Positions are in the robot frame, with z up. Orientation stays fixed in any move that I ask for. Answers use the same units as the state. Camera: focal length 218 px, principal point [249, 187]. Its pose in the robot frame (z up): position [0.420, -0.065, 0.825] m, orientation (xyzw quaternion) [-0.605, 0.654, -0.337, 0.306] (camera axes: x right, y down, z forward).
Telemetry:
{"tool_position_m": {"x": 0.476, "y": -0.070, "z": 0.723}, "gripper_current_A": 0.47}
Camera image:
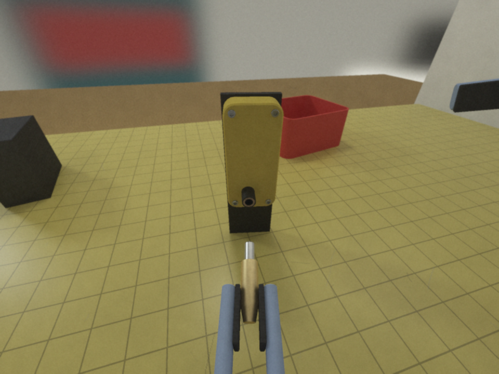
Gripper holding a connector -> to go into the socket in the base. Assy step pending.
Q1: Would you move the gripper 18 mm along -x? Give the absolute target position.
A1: {"x": 0.458, "y": -0.070, "z": 0.723}
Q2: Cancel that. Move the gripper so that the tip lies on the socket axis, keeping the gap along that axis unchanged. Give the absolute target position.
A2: {"x": 0.476, "y": -0.072, "z": 0.721}
